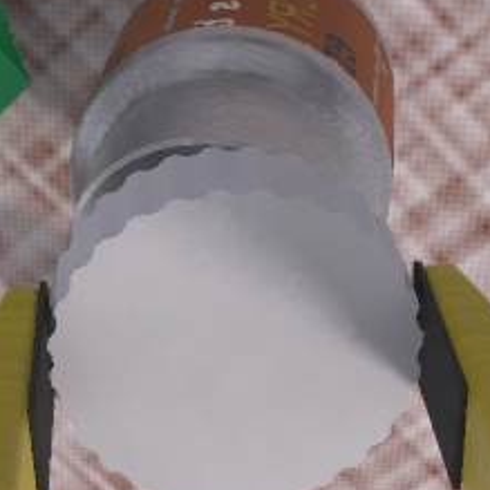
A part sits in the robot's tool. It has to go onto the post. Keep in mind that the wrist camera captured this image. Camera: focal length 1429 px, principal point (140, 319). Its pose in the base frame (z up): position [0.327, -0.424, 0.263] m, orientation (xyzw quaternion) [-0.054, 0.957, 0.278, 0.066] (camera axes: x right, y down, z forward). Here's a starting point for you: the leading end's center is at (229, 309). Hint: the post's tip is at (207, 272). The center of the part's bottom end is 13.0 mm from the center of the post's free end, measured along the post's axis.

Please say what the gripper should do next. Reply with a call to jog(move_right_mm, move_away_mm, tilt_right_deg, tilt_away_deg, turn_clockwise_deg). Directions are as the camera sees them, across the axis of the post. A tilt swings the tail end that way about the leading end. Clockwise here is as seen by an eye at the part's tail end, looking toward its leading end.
jog(-3.7, 3.4, -9, 3, 0)
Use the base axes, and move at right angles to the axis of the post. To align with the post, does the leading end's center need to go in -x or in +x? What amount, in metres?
0.0039 m +x
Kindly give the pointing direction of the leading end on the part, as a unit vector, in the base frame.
[0.17, 0.03, -0.99]
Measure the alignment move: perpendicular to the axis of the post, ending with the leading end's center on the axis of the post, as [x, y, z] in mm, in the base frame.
[3.9, 3.0, 0.0]
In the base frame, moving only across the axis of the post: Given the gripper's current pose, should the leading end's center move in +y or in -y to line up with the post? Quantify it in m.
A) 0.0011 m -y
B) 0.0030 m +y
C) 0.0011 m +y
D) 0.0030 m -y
B
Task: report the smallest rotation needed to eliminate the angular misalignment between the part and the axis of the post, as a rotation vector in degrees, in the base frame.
[-2, 10, 0]
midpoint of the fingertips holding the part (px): (231, 318)
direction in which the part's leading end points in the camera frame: [-0.01, -0.51, 0.86]
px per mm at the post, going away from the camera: 6.6
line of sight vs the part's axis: 31°
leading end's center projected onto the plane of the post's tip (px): (239, 257)
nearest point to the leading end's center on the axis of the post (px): (194, 325)
